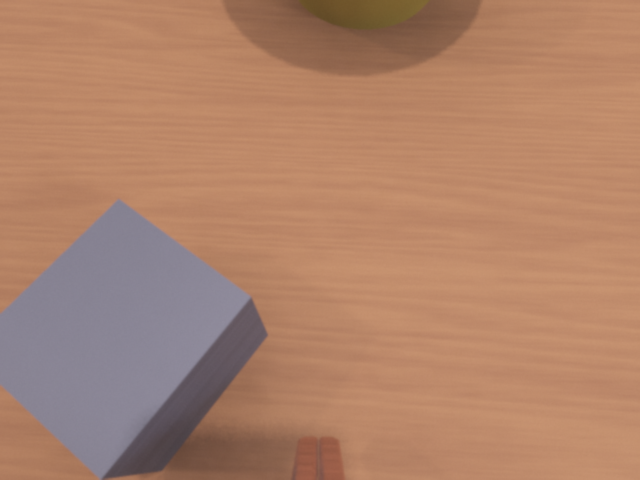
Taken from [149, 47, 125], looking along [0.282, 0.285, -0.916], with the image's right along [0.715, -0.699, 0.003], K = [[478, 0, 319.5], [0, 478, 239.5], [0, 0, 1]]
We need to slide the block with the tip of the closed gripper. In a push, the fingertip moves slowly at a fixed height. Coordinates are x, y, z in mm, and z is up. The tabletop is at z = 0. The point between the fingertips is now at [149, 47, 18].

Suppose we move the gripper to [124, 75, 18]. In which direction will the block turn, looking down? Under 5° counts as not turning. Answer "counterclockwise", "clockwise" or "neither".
clockwise

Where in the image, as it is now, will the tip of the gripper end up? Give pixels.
[139, 430]

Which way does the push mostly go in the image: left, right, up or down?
left

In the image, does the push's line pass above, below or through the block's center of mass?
Below it

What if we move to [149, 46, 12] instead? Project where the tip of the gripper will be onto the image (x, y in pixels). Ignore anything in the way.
[320, 447]

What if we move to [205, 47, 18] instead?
[485, 268]
